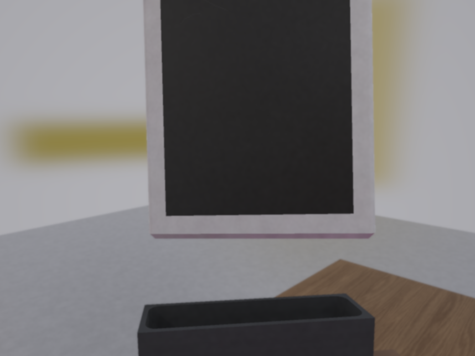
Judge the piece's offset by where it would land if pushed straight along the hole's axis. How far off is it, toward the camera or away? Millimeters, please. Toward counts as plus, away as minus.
+3.1 mm
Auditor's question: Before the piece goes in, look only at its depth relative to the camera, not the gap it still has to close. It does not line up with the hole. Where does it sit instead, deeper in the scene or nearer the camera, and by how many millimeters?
Nearer the camera, 3.1 mm
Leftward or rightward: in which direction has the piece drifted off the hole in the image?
Rightward
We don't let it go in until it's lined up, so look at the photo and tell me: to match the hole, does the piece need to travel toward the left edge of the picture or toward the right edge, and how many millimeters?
Toward the left edge, 0.8 mm
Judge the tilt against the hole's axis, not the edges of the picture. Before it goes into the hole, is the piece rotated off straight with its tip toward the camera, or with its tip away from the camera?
It's rotated with its tip toward the camera.
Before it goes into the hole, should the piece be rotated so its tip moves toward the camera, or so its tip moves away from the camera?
It should be rotated so its tip moves away from the camera.
